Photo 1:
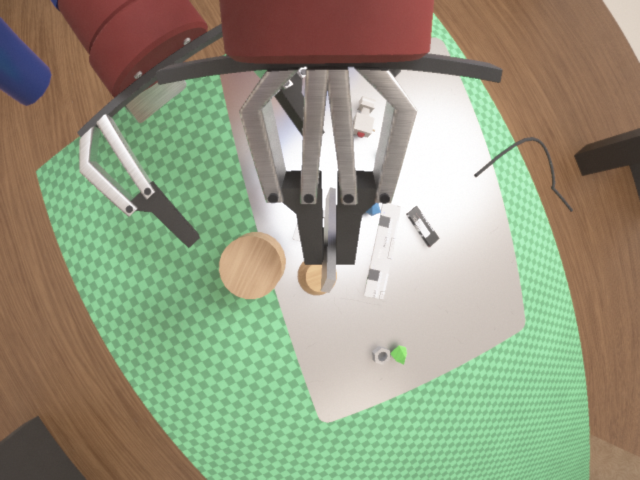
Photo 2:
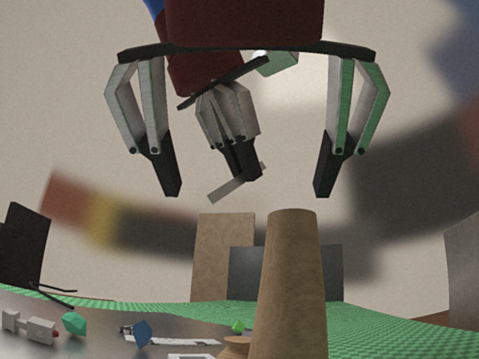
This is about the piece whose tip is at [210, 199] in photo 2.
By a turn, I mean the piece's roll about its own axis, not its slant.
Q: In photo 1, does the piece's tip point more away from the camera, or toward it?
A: Away
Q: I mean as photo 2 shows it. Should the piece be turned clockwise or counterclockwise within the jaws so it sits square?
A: Clockwise
